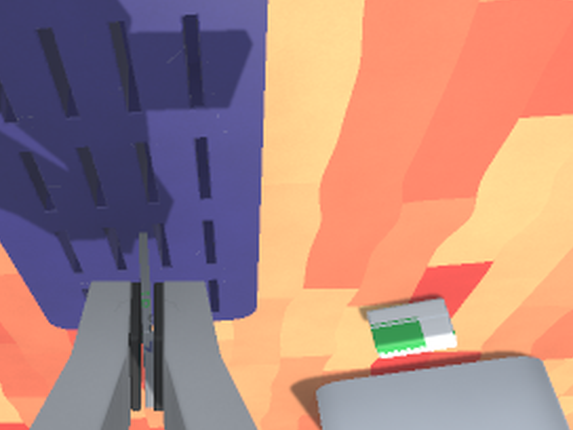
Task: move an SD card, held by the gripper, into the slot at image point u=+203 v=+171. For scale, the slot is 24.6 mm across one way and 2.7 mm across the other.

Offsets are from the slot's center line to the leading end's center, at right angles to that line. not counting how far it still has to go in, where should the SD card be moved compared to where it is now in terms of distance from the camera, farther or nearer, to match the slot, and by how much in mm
nearer, 30.9 mm
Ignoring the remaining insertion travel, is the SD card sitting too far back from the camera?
Yes.
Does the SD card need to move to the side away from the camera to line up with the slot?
No
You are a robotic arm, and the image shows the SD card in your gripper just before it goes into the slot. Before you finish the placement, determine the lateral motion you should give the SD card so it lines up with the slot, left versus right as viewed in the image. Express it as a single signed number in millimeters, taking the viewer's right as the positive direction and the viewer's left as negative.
+15.4 mm
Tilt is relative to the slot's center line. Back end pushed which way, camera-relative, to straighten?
Away from the camera.
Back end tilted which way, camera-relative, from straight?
Toward the camera.
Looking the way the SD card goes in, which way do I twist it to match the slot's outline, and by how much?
Counterclockwise, 6.2°
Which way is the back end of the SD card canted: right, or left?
It's canted right.
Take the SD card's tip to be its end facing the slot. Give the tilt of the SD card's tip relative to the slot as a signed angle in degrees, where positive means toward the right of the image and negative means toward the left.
-2.8°
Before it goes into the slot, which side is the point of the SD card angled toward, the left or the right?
It's angled toward the left.
